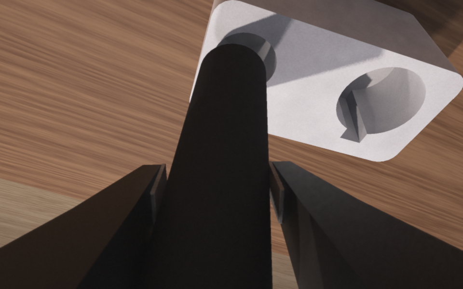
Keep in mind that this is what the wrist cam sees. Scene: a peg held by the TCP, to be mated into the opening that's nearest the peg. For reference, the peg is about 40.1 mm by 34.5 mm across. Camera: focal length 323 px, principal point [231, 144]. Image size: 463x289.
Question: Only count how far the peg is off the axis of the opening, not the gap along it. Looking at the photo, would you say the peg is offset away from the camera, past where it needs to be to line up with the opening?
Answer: No

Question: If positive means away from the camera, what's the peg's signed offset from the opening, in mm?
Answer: -2 mm

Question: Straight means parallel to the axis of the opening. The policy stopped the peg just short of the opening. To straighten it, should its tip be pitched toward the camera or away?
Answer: Its tip should be pitched toward the camera.

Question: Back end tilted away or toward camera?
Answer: toward

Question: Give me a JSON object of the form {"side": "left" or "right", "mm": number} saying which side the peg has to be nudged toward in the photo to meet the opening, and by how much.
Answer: {"side": "right", "mm": 6}

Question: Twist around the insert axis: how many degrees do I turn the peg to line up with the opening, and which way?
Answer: 16°, clockwise

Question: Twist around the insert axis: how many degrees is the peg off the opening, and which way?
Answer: 16°, counterclockwise

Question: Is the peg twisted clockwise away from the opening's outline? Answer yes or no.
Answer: No
